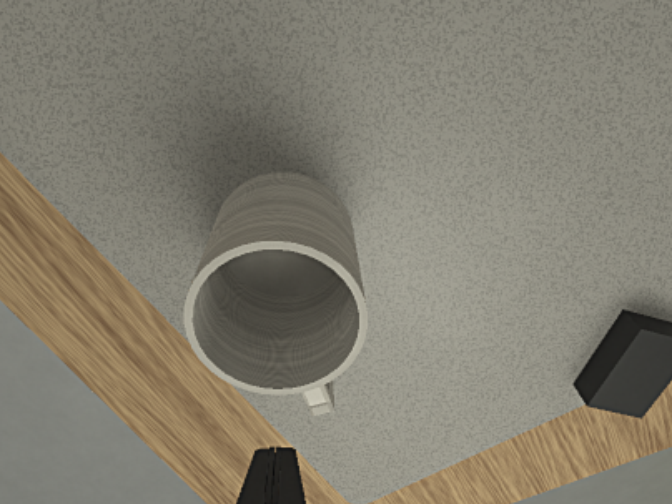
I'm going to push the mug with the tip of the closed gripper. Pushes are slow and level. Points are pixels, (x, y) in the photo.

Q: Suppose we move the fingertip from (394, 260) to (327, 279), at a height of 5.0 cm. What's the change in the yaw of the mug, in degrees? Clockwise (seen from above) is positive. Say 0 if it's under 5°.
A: 0
